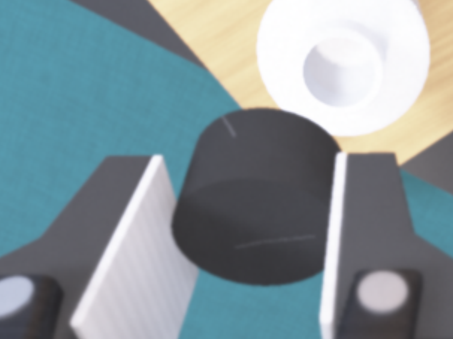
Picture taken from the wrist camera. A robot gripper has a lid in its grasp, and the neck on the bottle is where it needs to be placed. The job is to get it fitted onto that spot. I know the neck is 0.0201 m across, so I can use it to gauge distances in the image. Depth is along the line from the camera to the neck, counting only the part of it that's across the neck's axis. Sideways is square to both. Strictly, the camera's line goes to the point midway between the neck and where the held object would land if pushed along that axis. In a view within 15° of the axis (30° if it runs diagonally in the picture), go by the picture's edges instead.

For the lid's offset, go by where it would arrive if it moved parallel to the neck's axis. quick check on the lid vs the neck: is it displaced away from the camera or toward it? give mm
away from the camera, 4.9 mm
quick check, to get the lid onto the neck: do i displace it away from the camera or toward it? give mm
toward the camera, 4.9 mm
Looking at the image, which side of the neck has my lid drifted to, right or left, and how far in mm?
Left, 5.8 mm
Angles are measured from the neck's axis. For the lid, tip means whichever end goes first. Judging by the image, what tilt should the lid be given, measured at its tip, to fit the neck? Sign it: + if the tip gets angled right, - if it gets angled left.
8°
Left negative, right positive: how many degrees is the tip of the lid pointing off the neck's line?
-8°
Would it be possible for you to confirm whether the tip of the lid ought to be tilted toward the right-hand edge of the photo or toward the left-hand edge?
It ought to be tilted toward the right-hand edge.
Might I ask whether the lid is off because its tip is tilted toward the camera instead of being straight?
Yes
